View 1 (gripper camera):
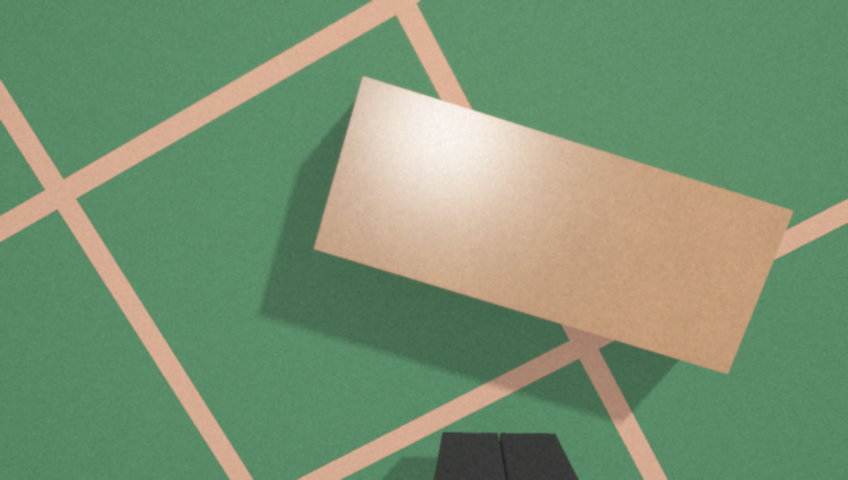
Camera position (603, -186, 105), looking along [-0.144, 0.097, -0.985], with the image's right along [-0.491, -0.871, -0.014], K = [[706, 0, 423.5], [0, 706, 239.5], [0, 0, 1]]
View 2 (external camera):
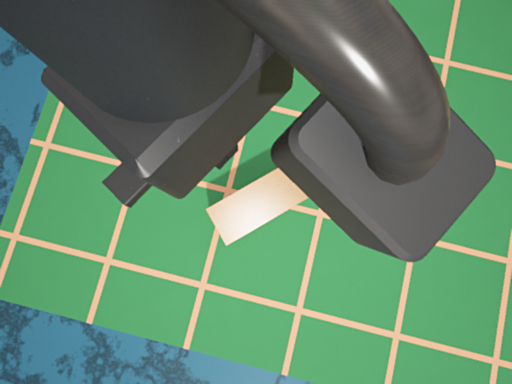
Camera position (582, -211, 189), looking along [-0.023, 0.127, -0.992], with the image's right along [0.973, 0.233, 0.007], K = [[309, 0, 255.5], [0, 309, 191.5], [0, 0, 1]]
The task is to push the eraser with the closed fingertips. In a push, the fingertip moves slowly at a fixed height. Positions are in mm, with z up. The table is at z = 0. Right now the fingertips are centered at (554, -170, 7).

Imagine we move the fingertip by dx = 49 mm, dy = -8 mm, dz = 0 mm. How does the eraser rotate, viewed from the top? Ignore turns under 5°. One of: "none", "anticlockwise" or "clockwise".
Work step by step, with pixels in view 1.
The push goes from (498, 459) to (379, 145).
In view 1, it goes mostly up.
The center of mass is at (544, 222).
The push's line passes left of the center of mass.
Pushing up, left of the center of mass, turns it clockwise.
Answer: clockwise
